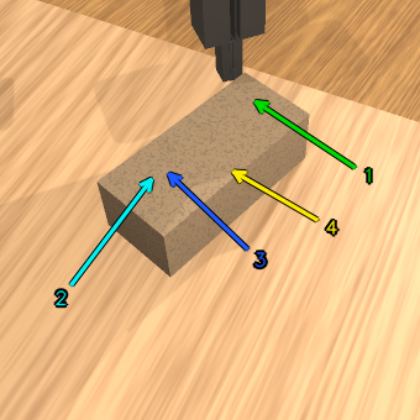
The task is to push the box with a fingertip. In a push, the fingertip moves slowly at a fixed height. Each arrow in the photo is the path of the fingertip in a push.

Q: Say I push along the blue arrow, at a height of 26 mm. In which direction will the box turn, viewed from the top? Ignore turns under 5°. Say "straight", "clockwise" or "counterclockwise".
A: clockwise
